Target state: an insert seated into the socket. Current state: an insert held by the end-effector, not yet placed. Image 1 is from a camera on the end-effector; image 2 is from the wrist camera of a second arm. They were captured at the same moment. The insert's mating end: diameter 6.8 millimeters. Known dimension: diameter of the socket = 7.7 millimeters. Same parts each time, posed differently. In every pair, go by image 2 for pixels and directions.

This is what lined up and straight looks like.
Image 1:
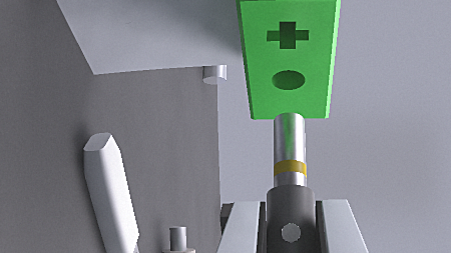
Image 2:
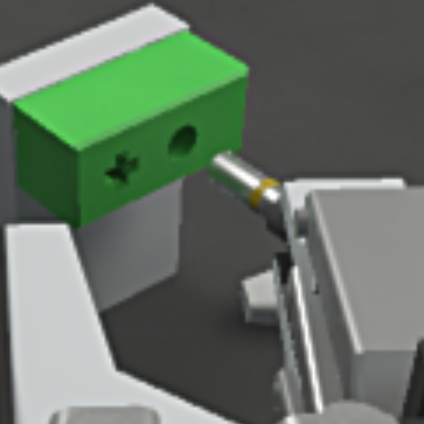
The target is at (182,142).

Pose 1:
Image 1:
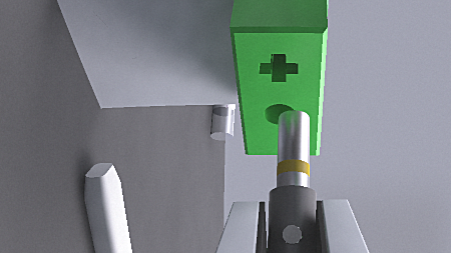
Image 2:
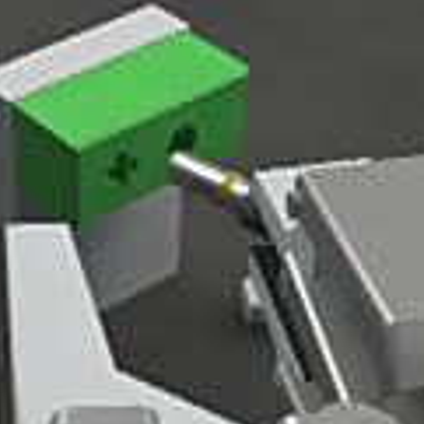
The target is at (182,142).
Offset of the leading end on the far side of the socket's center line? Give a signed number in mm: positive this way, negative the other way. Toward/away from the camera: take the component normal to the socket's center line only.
-9.5
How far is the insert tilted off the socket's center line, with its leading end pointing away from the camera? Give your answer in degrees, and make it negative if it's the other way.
-7
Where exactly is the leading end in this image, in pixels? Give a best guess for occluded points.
(176,166)
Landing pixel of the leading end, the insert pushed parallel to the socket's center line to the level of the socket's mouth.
(144,144)

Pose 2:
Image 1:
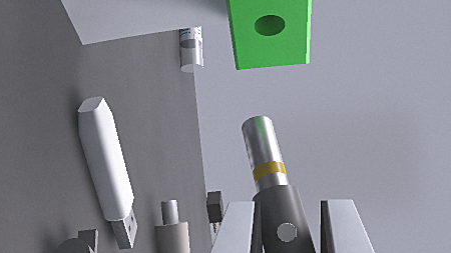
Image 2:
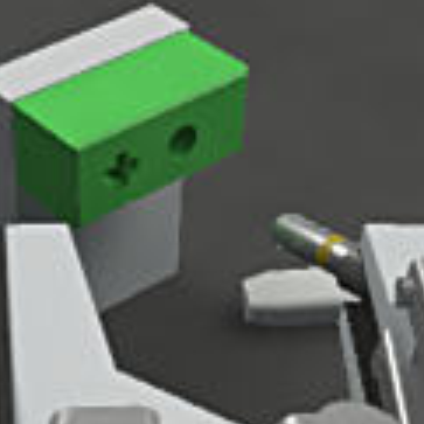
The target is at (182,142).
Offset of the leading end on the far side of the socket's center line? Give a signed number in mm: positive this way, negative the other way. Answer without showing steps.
4.4
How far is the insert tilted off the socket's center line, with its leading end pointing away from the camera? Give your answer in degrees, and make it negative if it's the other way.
6
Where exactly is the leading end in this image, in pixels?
(283,228)
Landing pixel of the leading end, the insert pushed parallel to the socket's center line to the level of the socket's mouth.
(185,162)
